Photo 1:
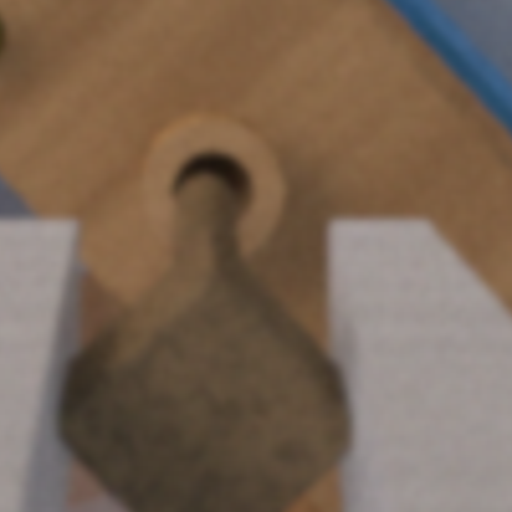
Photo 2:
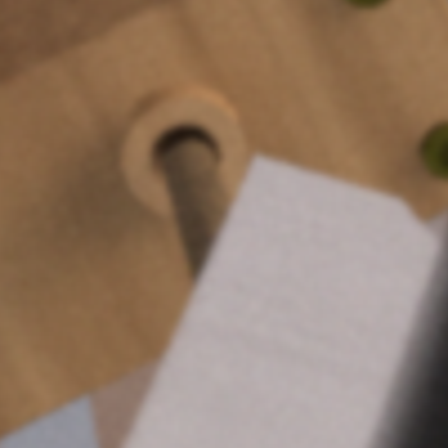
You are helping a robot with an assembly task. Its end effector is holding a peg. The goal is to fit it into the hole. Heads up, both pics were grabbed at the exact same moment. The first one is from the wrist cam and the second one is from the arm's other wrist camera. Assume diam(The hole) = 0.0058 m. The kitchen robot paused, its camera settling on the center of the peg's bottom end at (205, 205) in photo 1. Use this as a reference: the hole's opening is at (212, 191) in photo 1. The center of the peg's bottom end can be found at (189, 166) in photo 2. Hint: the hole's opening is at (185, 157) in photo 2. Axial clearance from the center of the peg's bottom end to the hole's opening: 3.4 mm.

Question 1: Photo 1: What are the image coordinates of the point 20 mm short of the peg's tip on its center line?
(205, 277)

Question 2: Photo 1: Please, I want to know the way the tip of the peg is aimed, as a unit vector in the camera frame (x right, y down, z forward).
[0.00, 0.01, 1.00]

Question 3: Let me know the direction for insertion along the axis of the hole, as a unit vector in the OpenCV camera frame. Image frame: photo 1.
[0.00, 0.01, 1.00]

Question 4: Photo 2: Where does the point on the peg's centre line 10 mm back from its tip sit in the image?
(205, 217)

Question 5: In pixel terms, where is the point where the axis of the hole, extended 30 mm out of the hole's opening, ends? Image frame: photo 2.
(239, 326)

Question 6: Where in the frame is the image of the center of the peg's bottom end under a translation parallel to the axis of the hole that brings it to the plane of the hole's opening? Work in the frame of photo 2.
(184, 150)

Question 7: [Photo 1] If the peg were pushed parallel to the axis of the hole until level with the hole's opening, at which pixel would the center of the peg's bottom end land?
(205, 195)

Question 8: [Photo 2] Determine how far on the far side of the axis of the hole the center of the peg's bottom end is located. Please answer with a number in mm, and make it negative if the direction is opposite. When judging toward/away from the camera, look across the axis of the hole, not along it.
-1

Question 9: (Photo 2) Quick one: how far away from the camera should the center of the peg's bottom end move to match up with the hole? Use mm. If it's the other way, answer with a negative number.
+1
